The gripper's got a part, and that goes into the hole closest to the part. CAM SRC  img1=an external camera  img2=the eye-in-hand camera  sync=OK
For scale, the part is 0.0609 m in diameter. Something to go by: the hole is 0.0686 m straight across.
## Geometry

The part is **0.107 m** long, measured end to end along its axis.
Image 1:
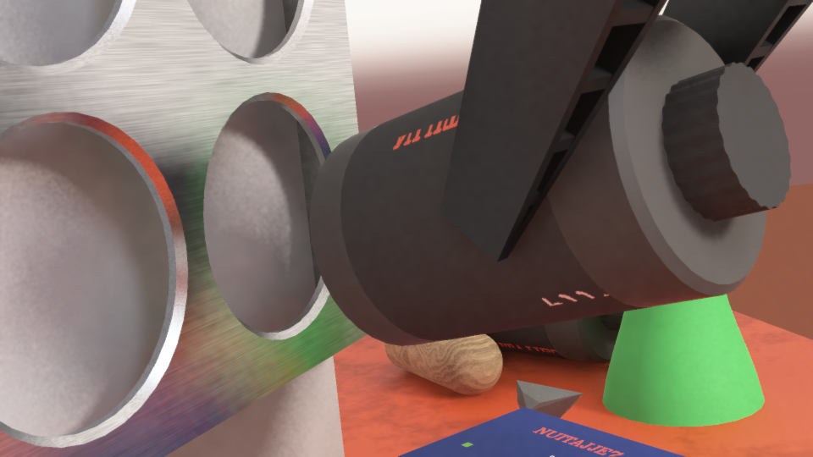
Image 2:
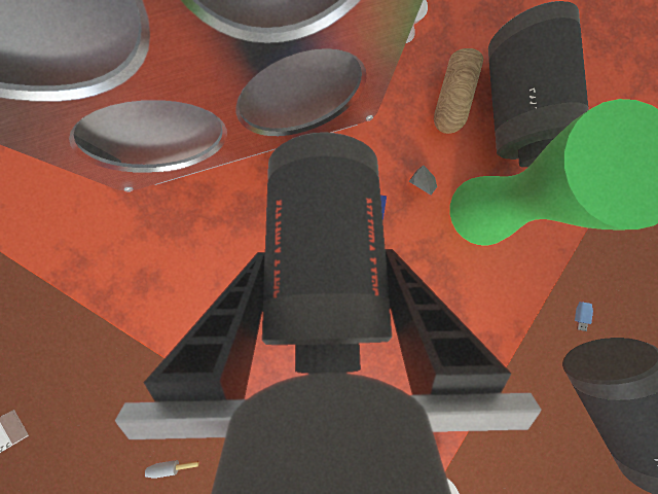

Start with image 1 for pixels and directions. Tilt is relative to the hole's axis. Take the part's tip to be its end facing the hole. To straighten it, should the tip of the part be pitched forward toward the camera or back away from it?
The tip should be pitched forward toward the camera.

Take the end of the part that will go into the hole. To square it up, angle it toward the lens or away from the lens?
Toward the lens

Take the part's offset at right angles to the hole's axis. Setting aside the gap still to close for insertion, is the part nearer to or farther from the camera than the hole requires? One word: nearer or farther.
farther

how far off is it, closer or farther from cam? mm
farther, 1.9 mm

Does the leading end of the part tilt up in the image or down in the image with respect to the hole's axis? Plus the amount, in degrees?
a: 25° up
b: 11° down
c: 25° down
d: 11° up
b

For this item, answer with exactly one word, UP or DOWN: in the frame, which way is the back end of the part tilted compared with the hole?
UP

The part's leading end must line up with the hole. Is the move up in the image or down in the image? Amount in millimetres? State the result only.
up, 7.0 mm

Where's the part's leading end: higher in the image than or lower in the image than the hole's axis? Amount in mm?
lower, 7.0 mm

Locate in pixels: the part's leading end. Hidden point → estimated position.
[391, 238]

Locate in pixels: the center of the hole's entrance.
[281, 216]

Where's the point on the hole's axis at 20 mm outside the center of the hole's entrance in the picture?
[340, 214]

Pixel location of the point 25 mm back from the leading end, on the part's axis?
[456, 219]

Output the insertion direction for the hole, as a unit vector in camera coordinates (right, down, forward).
[-0.90, 0.02, 0.44]

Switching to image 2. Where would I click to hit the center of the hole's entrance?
[302, 101]

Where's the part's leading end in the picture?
[323, 166]

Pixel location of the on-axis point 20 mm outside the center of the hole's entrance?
[313, 135]

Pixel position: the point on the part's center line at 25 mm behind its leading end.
[324, 206]

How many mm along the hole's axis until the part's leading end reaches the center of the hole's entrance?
35.1 mm

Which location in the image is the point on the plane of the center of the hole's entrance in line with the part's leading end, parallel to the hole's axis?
[304, 107]

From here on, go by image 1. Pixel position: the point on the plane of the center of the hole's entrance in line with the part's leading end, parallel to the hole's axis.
[285, 239]

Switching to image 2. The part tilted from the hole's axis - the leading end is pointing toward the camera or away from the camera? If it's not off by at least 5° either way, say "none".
away

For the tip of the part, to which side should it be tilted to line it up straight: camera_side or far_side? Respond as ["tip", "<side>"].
["tip", "camera_side"]

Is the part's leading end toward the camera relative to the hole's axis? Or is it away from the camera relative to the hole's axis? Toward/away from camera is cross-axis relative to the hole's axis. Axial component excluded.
away

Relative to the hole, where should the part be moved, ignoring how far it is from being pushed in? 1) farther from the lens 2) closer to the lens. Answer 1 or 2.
2
